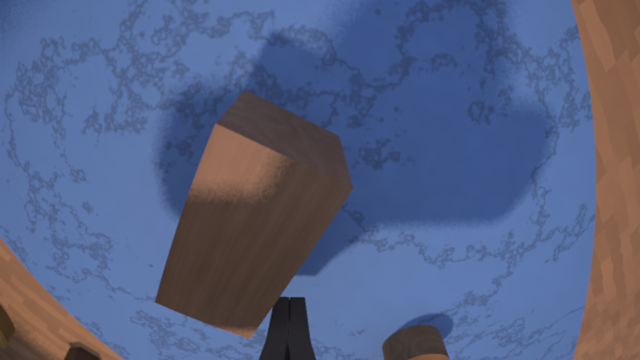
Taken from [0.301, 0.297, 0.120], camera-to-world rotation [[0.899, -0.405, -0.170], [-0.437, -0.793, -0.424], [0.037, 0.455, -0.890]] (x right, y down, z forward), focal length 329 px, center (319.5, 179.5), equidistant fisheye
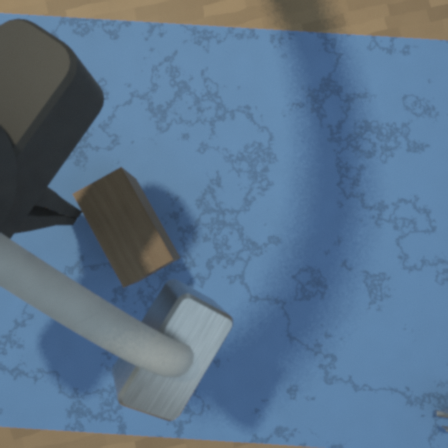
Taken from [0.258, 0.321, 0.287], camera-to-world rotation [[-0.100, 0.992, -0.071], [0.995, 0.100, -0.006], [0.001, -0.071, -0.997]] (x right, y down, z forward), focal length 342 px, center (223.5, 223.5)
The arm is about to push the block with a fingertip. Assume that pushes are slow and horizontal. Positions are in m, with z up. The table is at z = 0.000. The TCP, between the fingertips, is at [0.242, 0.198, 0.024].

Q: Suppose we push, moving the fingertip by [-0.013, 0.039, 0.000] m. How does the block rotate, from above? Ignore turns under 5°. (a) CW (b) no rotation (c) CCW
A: a
